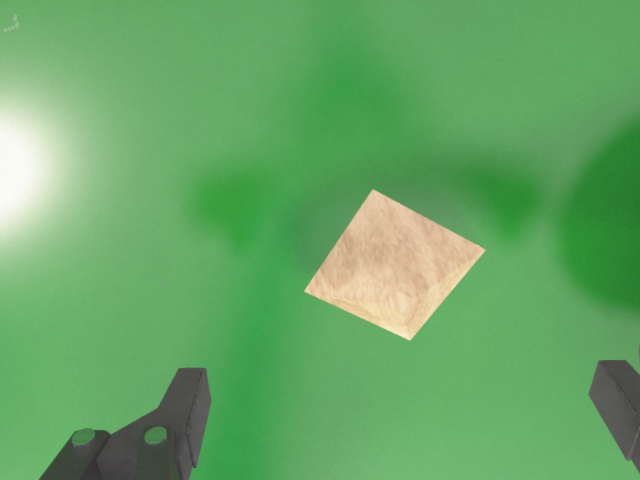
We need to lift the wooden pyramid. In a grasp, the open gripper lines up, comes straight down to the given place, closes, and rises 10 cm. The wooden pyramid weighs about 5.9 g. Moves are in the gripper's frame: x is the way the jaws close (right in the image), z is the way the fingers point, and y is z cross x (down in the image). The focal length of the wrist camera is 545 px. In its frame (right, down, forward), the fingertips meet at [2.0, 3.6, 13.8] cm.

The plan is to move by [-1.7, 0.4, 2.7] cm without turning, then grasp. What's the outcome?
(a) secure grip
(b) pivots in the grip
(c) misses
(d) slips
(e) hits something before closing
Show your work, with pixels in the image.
Open fingertips: [170, 331] and [494, 325]
Their height above the table: 1.1 cm
Way in: clear.
The fingers overlap it by 0.2 cm from their tips.
They meet a corner or a slope.
That's too steep for friction to hold.
Answer: d

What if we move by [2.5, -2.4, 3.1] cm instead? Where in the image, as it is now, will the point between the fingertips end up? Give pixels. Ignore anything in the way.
[479, 236]
